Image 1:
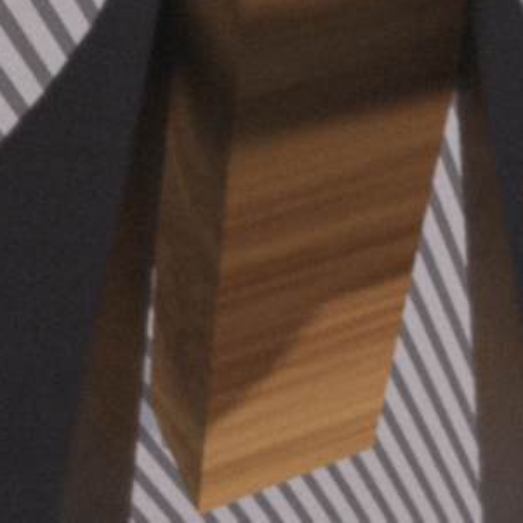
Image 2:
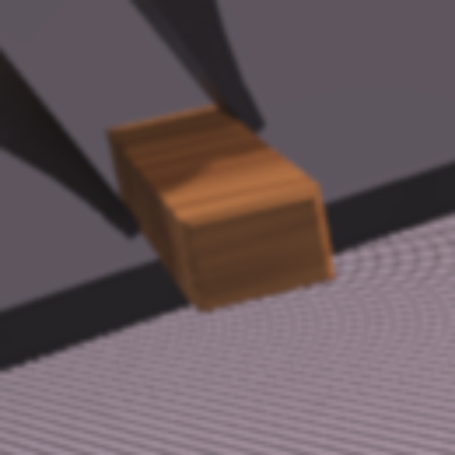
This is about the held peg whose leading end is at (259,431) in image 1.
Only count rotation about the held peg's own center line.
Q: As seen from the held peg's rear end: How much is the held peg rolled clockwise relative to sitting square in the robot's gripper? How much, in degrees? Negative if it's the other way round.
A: -27

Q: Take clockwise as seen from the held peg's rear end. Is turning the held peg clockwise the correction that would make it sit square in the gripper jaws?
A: yes

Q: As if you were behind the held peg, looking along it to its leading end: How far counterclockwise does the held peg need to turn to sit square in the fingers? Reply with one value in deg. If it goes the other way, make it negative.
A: -27
